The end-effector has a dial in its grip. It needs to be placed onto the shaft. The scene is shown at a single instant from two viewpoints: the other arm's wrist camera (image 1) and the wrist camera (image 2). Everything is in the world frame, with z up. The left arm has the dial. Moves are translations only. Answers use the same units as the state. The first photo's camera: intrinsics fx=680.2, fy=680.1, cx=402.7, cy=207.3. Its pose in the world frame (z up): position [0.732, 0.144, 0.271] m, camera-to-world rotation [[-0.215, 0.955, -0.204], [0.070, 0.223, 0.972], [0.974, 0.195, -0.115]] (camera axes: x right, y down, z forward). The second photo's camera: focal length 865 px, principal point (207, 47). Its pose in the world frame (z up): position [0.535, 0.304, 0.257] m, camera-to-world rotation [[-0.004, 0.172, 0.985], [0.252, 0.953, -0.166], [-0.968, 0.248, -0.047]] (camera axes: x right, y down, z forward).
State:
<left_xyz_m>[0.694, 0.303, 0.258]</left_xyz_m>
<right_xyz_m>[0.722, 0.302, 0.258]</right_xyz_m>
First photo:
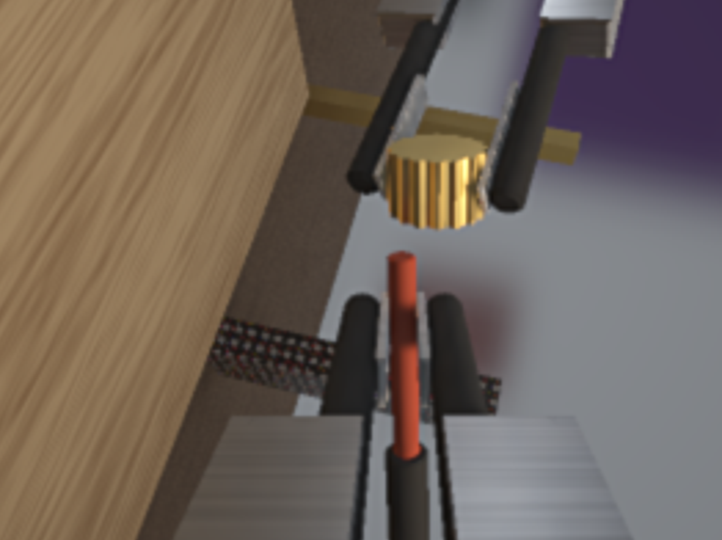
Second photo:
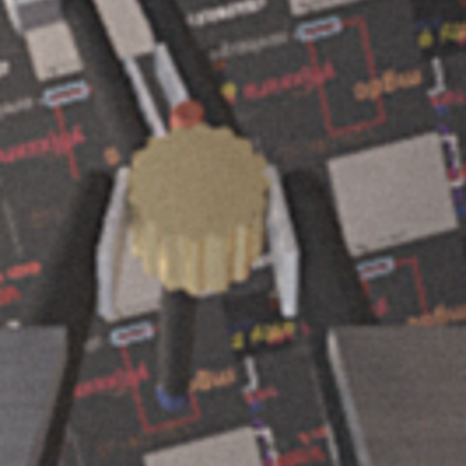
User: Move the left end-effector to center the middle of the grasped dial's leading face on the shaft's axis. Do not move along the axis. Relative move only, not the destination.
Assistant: [0.015, -0.024, -0.004]

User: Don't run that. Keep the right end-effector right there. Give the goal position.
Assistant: [0.722, 0.302, 0.258]
